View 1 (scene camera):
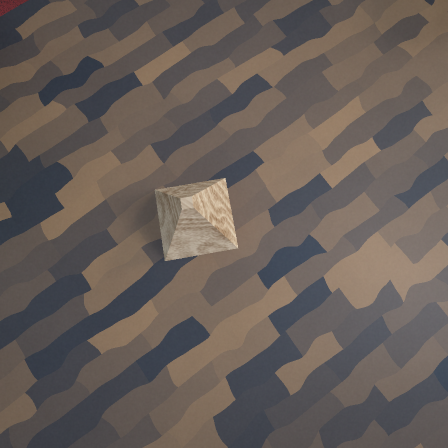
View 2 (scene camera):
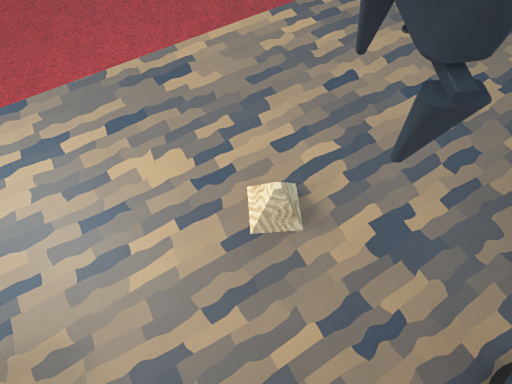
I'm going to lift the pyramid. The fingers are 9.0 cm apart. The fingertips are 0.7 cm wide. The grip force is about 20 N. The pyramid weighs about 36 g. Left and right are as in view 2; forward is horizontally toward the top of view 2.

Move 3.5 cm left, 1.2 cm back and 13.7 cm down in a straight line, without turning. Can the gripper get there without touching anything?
Yes
